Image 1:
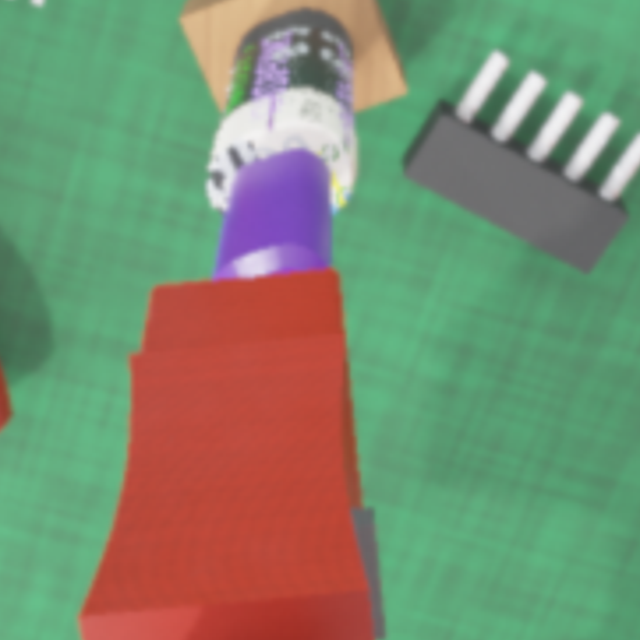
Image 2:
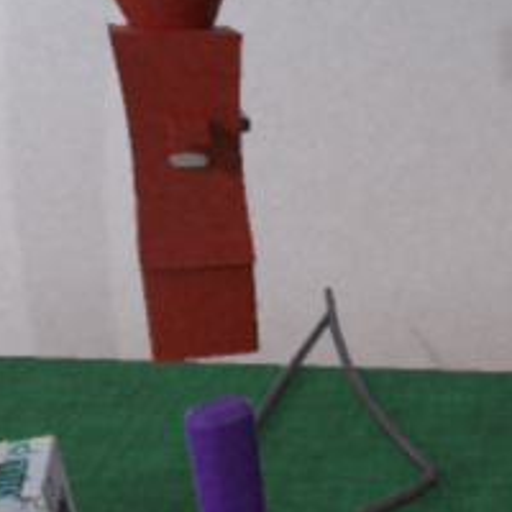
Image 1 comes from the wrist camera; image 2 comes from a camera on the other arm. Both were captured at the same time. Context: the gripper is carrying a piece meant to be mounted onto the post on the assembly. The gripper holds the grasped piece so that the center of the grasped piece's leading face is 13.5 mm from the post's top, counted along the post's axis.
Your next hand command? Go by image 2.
Swing the piece's rear end 2° left, pivoting on its leading end. Turn it 16° counterclockwise, as seen from its rear end. Move the piece 1.2 mm right and 1.8 mm toward the camera. Then push it straight on.
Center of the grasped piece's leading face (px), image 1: (252, 339)
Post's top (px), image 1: (269, 296)
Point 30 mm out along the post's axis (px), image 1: (255, 436)
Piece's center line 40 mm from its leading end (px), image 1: (244, 567)
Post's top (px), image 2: (218, 404)
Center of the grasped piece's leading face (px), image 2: (203, 343)
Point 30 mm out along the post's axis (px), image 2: (198, 267)
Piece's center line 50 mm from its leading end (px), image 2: (176, 75)
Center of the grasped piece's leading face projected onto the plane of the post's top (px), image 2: (212, 401)
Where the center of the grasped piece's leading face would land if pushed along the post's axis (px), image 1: (259, 283)
